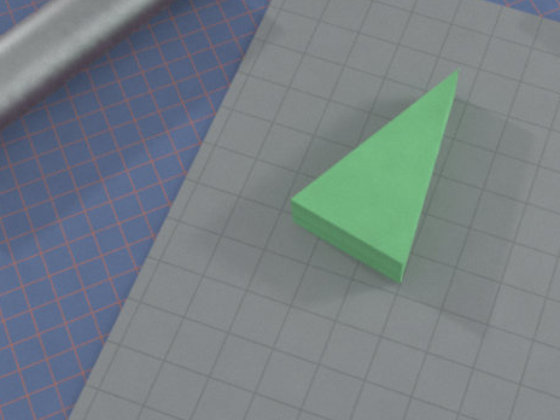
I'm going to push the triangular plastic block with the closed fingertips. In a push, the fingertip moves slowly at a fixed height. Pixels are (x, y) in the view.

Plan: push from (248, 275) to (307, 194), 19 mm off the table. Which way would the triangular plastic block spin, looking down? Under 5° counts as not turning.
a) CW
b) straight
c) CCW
a
